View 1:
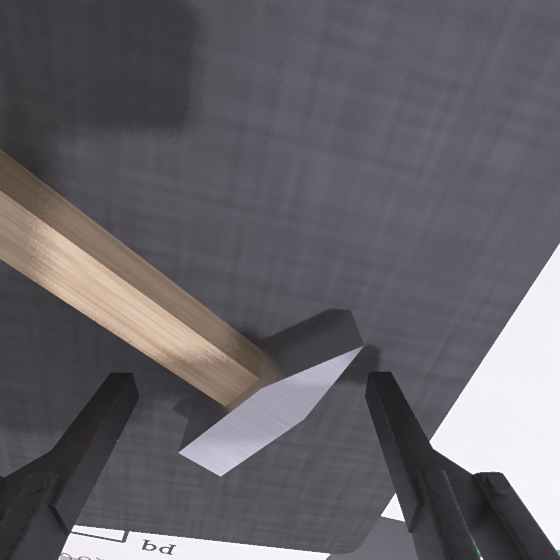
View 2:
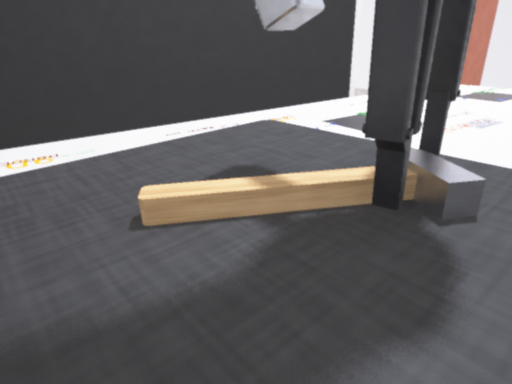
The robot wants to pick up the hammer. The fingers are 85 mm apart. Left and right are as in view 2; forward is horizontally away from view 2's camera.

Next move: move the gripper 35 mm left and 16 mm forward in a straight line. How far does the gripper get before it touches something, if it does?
About 28 mm
